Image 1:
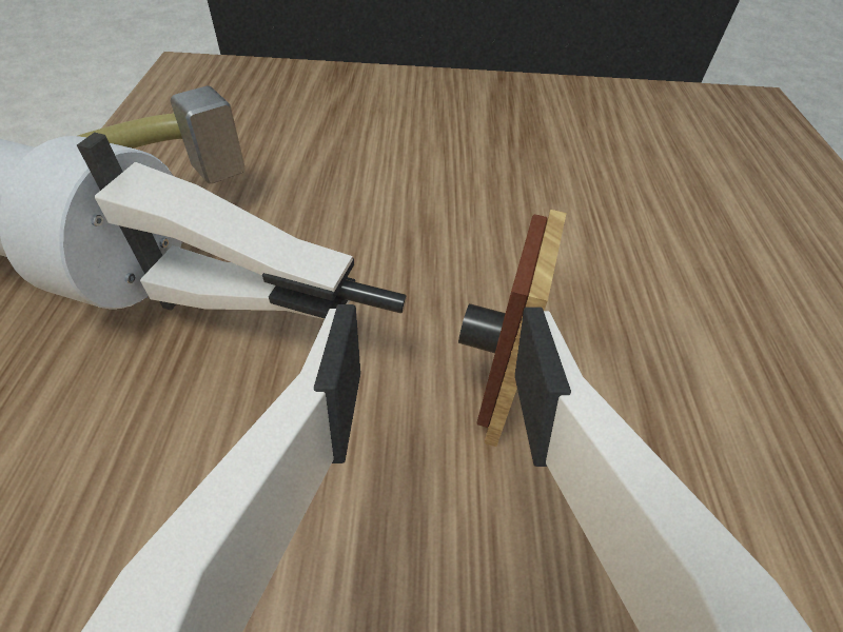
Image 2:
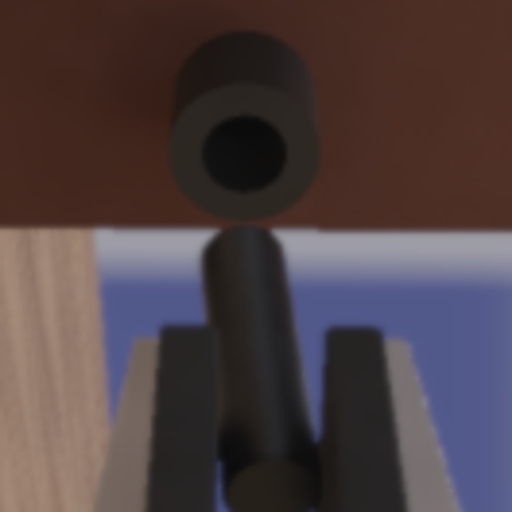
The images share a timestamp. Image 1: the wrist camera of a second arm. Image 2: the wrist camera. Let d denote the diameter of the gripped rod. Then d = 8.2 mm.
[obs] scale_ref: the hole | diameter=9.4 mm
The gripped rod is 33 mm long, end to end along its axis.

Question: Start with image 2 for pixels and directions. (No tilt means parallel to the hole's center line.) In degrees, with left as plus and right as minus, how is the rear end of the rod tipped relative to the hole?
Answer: -4°

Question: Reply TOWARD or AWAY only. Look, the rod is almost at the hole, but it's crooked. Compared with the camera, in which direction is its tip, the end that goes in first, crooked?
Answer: TOWARD

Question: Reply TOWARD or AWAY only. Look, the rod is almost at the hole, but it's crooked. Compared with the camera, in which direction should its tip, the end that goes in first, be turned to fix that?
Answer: AWAY

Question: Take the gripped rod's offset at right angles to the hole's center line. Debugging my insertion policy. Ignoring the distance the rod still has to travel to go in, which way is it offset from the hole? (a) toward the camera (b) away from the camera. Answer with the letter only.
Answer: a

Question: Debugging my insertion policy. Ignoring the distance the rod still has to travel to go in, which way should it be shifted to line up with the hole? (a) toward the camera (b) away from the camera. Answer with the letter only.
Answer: b

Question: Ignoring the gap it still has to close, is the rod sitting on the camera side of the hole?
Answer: Yes
